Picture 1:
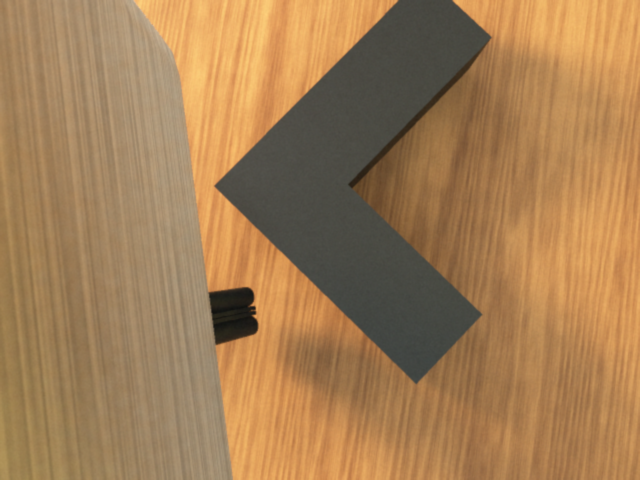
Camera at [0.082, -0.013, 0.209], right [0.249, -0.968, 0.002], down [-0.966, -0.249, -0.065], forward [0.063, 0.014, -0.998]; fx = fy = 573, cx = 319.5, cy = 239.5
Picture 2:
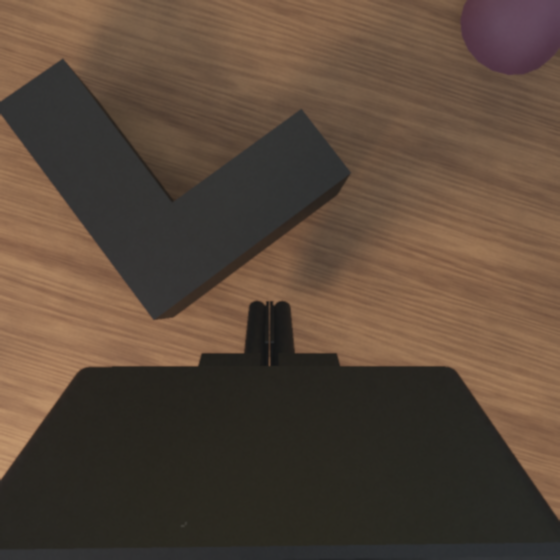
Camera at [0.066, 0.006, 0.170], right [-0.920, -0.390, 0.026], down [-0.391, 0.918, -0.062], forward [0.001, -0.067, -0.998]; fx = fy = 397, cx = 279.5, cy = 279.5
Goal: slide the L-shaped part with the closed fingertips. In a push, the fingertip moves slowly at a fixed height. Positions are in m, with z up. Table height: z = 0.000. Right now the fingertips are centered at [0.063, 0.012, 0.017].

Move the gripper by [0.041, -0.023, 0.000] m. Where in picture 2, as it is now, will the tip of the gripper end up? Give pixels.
[194, 227]

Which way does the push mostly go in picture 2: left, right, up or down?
up

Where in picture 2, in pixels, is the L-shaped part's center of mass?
[175, 198]

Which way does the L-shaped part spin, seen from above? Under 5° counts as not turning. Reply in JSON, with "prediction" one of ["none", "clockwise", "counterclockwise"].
{"prediction": "none"}

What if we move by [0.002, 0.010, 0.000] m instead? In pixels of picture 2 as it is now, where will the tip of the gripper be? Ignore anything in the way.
[254, 346]

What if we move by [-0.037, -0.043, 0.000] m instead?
[400, 259]

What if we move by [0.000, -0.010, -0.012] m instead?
[279, 299]
